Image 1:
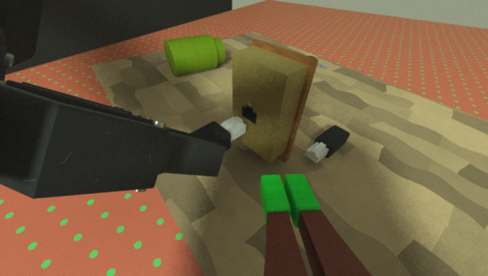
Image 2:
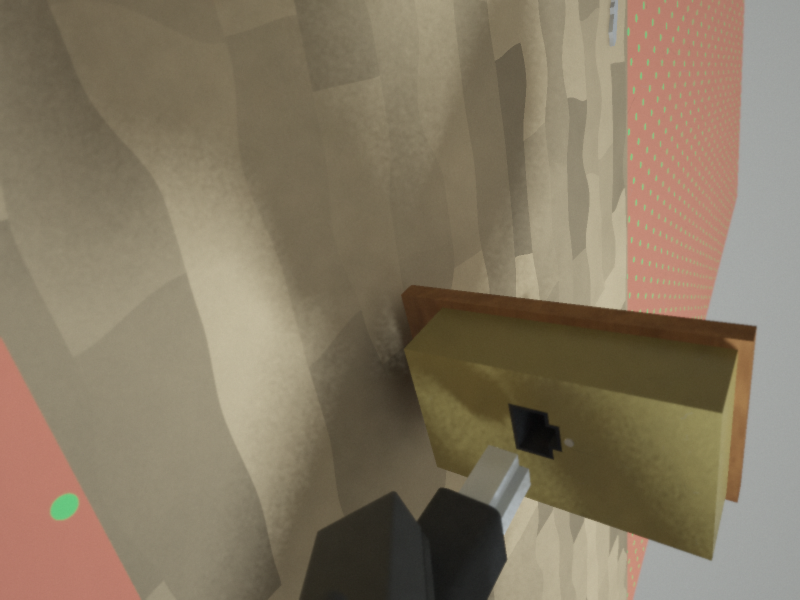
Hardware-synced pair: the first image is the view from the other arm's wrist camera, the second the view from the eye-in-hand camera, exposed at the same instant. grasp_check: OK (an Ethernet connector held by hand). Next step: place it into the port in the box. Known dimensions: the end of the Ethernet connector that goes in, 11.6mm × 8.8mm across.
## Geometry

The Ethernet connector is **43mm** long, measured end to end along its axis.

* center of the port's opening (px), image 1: [248, 114]
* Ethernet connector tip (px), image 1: [239, 124]
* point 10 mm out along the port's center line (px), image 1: [238, 120]
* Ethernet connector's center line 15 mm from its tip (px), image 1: [222, 134]
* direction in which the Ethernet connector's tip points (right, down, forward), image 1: [0.72, -0.48, 0.51]
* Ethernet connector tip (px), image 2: [505, 467]
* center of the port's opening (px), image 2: [531, 431]
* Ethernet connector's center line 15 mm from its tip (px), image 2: [473, 522]
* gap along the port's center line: 10.2 mm
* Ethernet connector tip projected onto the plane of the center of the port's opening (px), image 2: [524, 435]
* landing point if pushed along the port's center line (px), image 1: [250, 117]

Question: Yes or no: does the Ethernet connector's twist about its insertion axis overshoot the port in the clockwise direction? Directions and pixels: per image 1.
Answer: Yes

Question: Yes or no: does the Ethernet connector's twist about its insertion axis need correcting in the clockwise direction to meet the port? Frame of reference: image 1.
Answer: No

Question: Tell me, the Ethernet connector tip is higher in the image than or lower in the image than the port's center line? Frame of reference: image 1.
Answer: lower

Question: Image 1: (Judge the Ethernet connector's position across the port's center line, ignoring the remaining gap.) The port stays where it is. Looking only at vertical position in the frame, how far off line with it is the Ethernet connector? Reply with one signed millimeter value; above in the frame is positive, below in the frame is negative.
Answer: -2.4 mm
